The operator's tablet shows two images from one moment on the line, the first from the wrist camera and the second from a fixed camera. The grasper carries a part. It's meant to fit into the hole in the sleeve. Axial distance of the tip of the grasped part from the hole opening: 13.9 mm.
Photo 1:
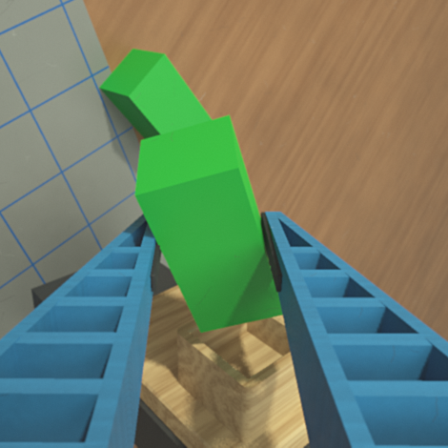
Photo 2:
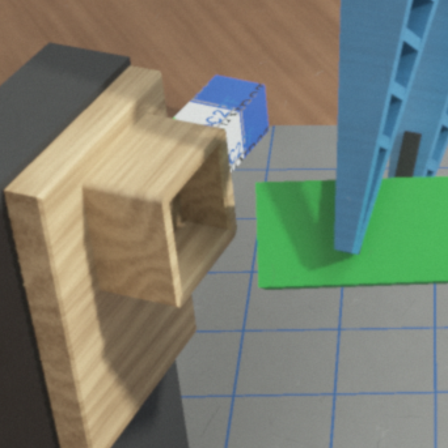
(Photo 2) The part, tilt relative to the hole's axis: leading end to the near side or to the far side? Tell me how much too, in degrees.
17.4° to the near side
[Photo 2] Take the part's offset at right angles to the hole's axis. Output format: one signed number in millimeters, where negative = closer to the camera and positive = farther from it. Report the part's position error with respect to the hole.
3.3
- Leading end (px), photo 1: (237, 291)
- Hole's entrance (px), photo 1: (248, 334)
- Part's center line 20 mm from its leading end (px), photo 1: (219, 242)
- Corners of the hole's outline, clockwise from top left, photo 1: (190, 331), (248, 300), (307, 337), (248, 376)
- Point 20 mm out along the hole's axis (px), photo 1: (250, 276)
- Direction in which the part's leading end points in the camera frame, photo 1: [0.30, 0.76, 0.57]
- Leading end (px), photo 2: (261, 237)
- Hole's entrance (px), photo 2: (201, 217)
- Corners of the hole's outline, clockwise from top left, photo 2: (220, 145), (230, 230), (183, 290), (170, 203)
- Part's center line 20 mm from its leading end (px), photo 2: (349, 234)
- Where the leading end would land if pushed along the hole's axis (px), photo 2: (206, 226)
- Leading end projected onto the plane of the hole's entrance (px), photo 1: (236, 330)
